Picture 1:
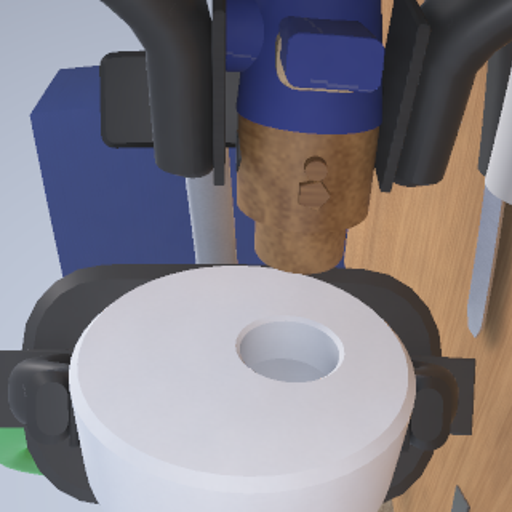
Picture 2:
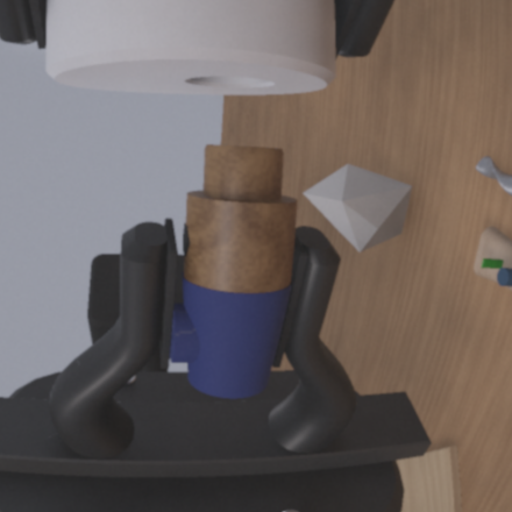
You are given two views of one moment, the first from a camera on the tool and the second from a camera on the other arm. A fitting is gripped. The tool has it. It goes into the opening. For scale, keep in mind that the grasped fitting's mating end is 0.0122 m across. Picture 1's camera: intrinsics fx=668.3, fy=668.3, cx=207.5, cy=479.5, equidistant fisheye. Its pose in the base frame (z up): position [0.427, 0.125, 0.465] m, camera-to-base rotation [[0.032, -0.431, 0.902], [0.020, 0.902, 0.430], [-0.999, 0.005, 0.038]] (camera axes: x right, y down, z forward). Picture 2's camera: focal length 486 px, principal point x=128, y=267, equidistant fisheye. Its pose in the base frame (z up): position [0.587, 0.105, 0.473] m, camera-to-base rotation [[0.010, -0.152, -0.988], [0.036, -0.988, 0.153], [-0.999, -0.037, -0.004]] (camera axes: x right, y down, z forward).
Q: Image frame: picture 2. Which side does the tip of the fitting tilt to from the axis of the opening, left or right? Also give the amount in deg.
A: 0 degrees
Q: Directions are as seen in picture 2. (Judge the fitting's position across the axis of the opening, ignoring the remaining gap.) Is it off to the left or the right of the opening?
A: right
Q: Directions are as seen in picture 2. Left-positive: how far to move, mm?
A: 2.5 mm
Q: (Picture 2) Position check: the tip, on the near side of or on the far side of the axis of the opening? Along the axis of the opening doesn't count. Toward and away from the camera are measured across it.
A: Near side
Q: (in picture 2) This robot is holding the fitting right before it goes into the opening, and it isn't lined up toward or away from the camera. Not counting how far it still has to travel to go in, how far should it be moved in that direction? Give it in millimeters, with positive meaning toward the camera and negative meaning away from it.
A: -7.3 mm
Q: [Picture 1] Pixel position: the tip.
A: x=298, y=252
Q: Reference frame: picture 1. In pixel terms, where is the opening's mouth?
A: x=290, y=346
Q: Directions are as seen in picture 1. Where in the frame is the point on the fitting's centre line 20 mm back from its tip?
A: x=309, y=115
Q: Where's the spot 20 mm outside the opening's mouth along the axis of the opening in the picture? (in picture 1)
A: x=302, y=217
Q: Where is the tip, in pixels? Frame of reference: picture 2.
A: x=244, y=146
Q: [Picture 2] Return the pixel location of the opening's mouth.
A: x=229, y=82
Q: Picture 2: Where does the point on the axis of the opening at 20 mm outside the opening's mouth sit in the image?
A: x=226, y=199
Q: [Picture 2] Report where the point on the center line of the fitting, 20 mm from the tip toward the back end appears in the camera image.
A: x=237, y=272
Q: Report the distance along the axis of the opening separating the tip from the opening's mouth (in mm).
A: 10.7
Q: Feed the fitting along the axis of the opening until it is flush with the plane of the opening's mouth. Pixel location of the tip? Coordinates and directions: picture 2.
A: x=245, y=77
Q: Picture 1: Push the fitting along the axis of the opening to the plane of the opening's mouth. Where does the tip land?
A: x=292, y=314
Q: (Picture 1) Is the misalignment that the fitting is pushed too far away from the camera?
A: Yes
